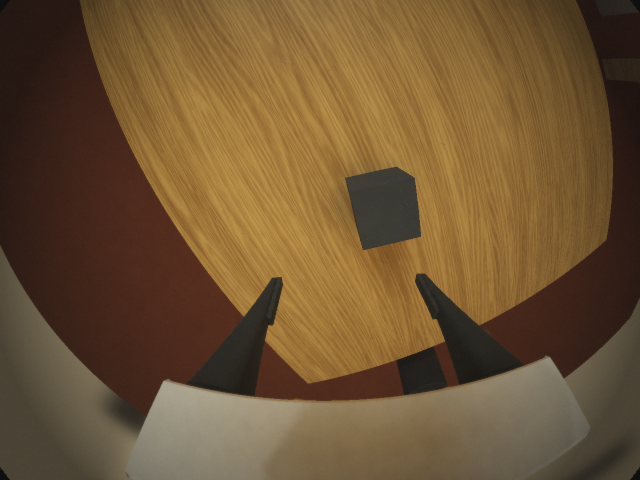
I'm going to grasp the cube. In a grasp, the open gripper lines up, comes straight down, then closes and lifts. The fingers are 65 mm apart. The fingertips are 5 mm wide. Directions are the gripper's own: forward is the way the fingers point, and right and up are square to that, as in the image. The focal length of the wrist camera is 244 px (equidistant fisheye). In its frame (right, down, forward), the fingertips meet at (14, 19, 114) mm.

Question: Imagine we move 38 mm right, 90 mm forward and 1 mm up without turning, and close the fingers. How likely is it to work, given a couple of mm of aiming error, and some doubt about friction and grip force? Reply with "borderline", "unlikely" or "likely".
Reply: likely

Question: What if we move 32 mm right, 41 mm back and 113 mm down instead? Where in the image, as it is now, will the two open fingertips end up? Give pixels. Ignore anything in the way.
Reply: (343, 441) and (432, 430)

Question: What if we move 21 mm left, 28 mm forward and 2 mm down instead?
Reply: (255, 256) and (365, 254)

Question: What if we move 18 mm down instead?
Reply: (286, 308) and (409, 304)

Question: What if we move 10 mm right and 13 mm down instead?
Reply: (305, 302) and (428, 296)
